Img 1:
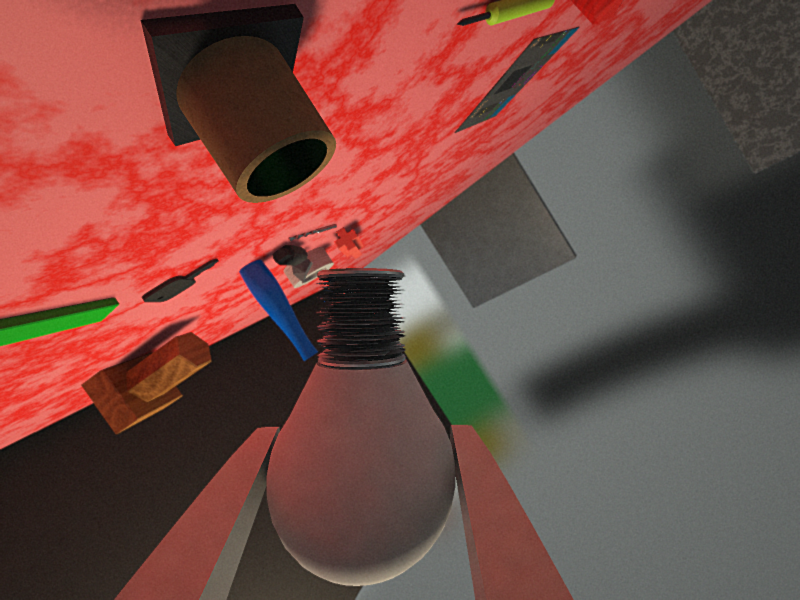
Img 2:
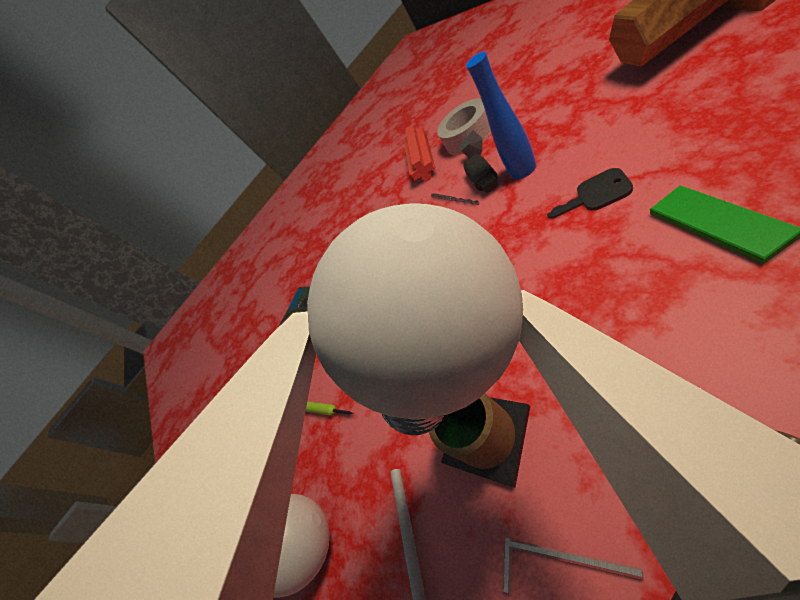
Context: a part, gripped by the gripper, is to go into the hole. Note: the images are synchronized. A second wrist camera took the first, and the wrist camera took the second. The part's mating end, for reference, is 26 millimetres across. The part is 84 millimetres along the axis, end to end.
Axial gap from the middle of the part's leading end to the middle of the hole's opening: 37.6 mm
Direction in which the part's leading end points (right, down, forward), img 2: [0.02, 0.63, 0.78]

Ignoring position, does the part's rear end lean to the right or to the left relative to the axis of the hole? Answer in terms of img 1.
Left

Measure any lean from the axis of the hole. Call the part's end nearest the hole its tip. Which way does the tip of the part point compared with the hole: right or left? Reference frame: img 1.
Right
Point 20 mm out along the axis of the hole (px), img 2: (437, 403)
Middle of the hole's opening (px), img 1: (288, 169)
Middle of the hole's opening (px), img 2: (458, 417)
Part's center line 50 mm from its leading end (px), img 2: (413, 328)
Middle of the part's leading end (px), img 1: (361, 271)
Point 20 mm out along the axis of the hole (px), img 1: (325, 226)

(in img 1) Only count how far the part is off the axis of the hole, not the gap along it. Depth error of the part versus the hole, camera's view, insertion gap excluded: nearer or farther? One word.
nearer
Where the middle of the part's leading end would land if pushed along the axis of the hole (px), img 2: (457, 430)
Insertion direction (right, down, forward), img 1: [-0.54, -0.84, -0.05]
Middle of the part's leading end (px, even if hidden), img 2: (413, 403)
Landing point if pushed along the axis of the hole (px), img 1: (288, 159)
